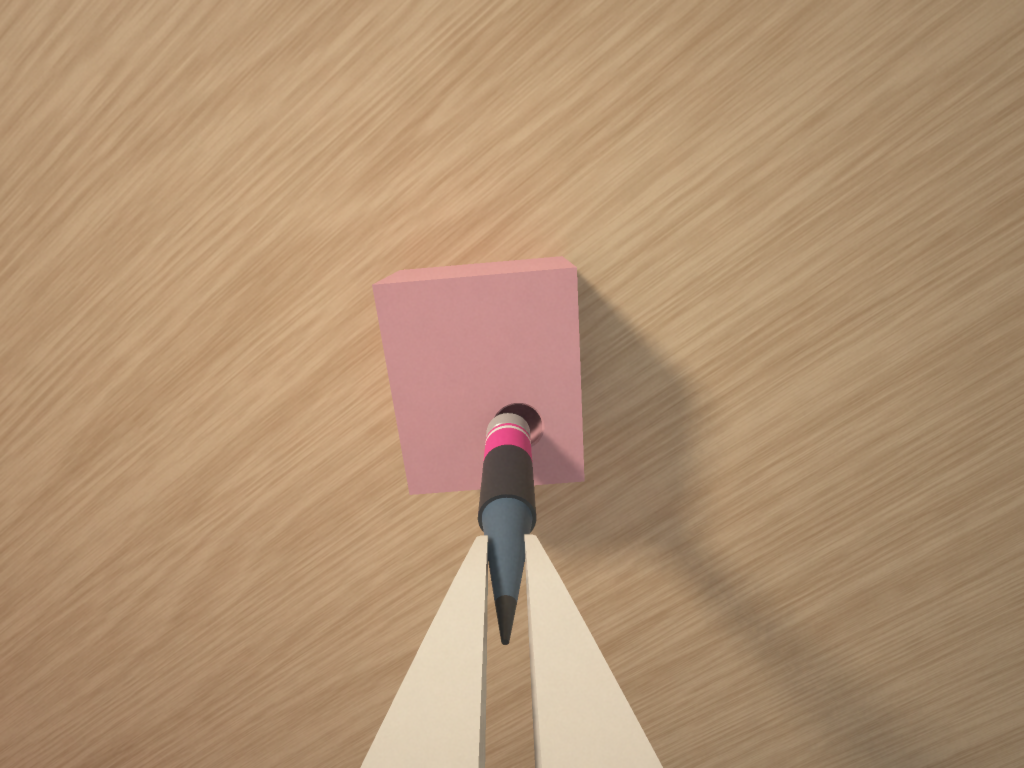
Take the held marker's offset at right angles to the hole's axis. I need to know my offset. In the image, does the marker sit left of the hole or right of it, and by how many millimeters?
Left of it, 4 mm
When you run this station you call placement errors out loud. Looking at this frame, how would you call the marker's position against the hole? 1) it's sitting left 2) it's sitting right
1
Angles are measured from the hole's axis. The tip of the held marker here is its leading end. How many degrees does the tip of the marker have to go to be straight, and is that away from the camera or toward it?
3°, away from the camera
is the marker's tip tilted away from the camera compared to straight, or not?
no
